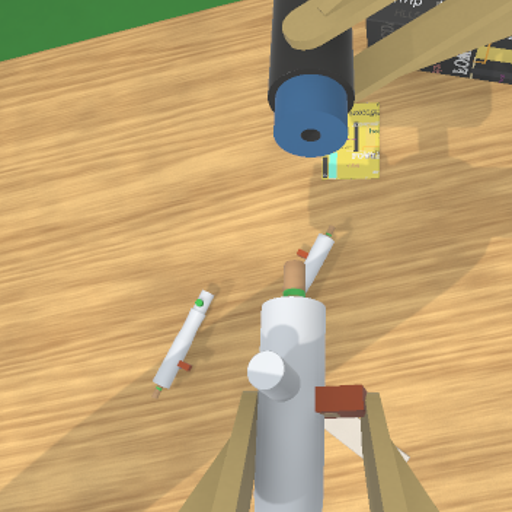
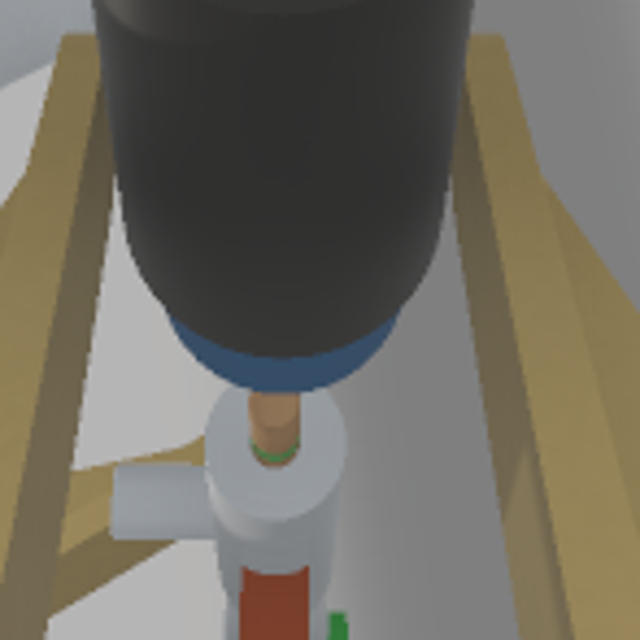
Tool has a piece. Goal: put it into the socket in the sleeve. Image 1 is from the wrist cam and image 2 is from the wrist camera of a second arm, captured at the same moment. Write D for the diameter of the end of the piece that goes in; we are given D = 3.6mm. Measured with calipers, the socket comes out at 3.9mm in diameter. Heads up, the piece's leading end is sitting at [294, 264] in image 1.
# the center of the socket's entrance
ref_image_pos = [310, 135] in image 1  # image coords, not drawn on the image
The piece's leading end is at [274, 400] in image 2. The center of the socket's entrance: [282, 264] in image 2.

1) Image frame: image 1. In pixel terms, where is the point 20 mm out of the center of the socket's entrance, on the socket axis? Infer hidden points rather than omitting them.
[309, 227]
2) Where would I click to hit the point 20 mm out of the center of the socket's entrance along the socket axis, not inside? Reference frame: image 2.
[282, 397]
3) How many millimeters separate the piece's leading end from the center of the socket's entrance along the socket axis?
27.0 mm
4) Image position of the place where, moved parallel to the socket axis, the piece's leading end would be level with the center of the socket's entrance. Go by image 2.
[273, 224]
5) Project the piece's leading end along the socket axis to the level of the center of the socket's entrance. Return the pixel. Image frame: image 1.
[298, 135]
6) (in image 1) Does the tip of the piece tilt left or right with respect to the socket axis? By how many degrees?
0.0°
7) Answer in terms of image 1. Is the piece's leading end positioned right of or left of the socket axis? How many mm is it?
2.4 mm left
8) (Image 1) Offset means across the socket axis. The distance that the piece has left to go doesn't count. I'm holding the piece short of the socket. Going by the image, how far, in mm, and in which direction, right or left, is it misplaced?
2.4 mm, left
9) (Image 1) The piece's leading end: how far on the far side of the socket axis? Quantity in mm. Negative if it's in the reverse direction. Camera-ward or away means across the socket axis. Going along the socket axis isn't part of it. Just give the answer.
+0.1
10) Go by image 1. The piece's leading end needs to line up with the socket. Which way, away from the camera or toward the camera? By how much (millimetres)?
0.1 mm toward
